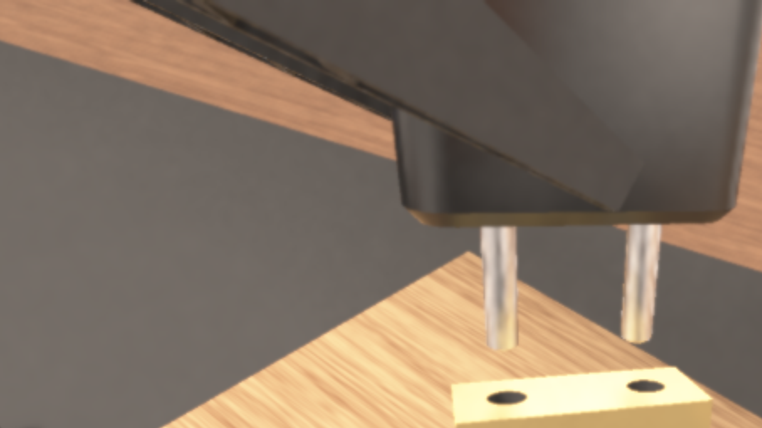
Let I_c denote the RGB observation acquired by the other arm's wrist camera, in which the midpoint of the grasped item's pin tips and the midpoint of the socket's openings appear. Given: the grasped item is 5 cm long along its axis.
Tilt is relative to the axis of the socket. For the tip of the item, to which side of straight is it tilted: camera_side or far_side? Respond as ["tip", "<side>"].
["tip", "far_side"]
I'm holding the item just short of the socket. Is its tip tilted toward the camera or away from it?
Away from the camera.
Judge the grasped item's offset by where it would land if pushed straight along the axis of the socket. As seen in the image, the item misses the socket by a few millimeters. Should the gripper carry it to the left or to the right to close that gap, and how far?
To the right, 1 mm
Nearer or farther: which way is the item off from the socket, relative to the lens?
Farther
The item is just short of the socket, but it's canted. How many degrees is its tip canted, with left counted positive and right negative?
+2°
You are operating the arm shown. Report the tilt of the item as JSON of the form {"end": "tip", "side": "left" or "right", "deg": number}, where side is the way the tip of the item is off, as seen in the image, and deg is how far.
{"end": "tip", "side": "left", "deg": 2}
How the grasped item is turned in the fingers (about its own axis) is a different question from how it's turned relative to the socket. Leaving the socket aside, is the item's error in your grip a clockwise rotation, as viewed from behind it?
Yes
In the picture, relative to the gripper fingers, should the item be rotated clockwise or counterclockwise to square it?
It should be rotated counterclockwise.
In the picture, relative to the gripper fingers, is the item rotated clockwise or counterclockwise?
It's rotated clockwise.
